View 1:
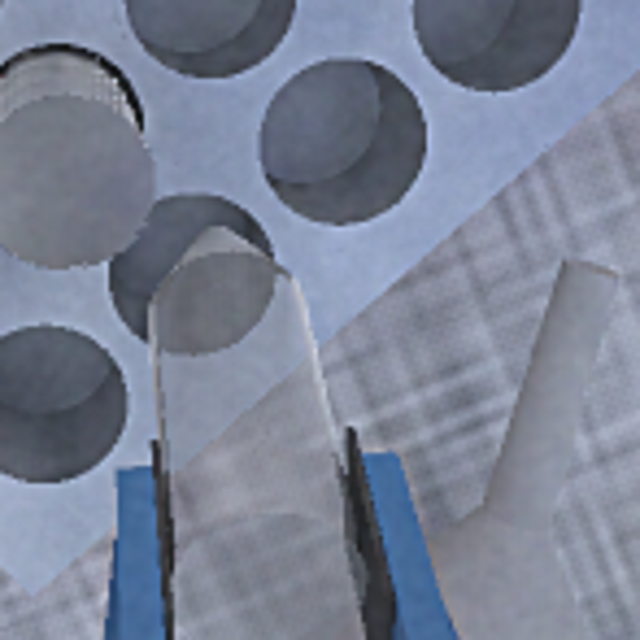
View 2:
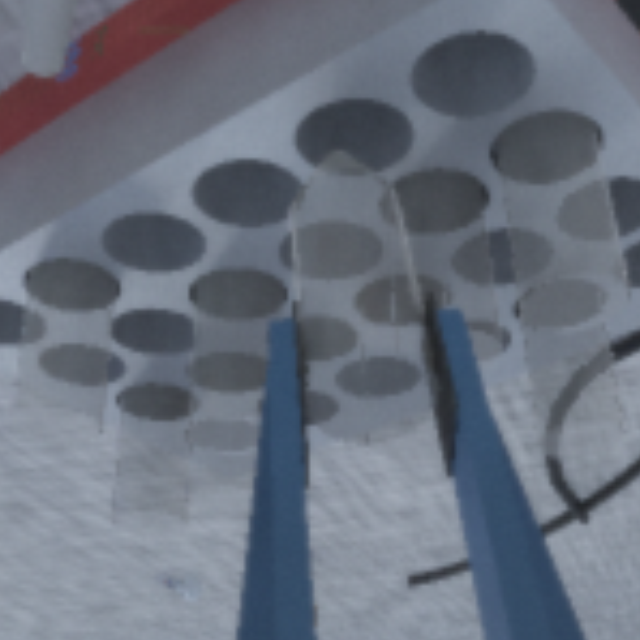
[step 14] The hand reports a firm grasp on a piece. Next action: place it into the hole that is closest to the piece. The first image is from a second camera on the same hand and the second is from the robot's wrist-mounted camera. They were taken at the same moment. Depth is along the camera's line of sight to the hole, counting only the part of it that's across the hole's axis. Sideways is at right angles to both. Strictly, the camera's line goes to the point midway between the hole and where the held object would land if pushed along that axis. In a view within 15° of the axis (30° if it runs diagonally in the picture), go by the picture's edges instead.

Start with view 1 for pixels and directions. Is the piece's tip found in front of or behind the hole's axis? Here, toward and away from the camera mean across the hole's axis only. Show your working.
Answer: View 1: tip at [216, 241], hole at [192, 275]
View 2: tip at [337, 161], hole at [354, 138]
Let g be the gap along the axis, d the offset away from view 1's camera, and s the offset to the right in view 1
s ≈ 4.5 mm
In view 1 it looks -2.8 mm out along the axis: 0.27 g + 0.96 d - 0.04 s = -2.8
In view 2 it looks 3.9 mm out along the axis: 0.77 g - 0.61 d + 0.2 s = 3.9
Solving: g = 1.4 mm, d = -3.1 mm
=> In front
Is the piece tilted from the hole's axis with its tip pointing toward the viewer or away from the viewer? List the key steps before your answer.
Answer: Tip at [216, 241]
50 mm back along its center line: [256, 511]
If it were straight, that would be at [278, 363]
The difference has a component of 136.5 px away from the viewer
At about 9.62 px/mm, that's 136.5 / 9.62 = 14.2 mm
Its rear end leans asin(14.2 / 50) = 16° that way, so its tip points toward the viewer
=> Toward
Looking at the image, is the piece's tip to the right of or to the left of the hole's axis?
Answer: Right
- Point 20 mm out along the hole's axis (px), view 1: [210, 319]
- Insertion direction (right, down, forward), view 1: [-0.08, -0.21, 0.97]
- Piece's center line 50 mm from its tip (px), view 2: [364, 346]
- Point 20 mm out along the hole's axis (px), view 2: [359, 230]
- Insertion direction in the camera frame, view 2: [-0.01, -0.77, 0.64]
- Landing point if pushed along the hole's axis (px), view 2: [337, 155]
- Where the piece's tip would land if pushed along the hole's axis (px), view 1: [214, 238]
